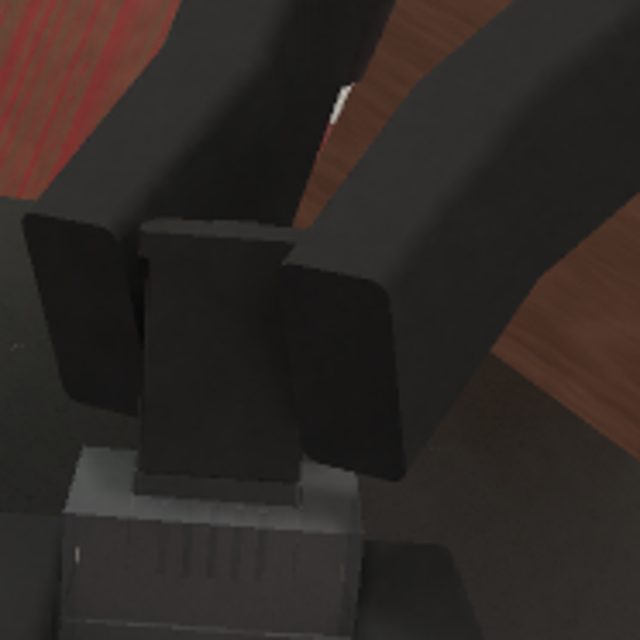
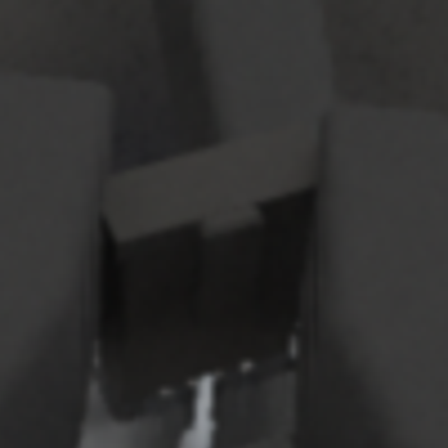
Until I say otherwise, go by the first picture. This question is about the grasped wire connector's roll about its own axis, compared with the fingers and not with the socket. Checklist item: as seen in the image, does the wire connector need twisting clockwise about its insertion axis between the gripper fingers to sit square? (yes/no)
Yes
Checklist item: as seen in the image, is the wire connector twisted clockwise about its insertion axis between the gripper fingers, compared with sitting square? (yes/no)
No
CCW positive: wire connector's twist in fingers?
+26°
